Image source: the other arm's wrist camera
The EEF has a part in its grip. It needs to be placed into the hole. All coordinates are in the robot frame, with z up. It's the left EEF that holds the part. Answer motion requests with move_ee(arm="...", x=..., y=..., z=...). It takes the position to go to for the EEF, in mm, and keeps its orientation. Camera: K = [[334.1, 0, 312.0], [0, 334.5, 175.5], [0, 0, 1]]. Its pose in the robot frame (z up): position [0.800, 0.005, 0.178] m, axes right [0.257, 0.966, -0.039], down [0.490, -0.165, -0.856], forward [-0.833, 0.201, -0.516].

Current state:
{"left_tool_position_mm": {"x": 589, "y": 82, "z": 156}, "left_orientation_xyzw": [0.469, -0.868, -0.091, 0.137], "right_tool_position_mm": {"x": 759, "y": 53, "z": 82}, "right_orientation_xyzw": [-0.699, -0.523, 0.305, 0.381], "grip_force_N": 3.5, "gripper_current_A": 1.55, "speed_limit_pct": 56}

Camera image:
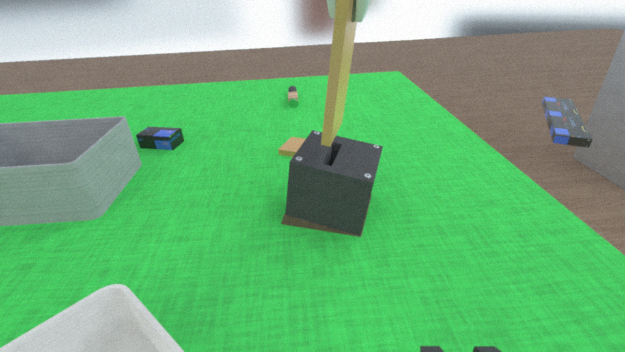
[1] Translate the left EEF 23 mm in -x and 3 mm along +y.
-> move_ee(arm="left", x=566, y=85, z=156)
